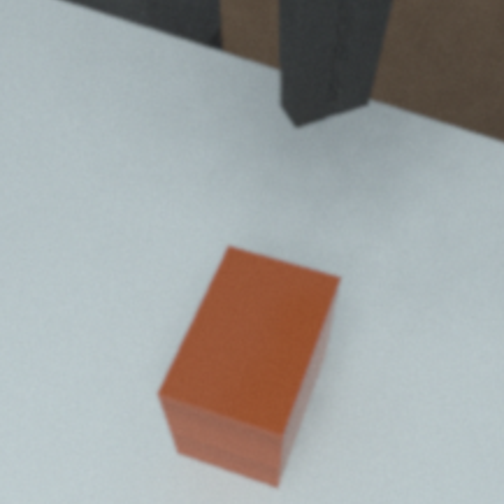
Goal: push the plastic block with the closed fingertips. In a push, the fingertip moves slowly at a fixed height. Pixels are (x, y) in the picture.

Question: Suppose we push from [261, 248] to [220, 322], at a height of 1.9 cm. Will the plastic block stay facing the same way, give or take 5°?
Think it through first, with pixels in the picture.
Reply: In the picture, it goes mostly down.
The center of mass is at [254, 371]. Projected to the push's height, it's at [254, 379].
The push's line passes left of the center of mass.
Pushing down, left of the center of mass, turns it counterclockwise.
Answer: No
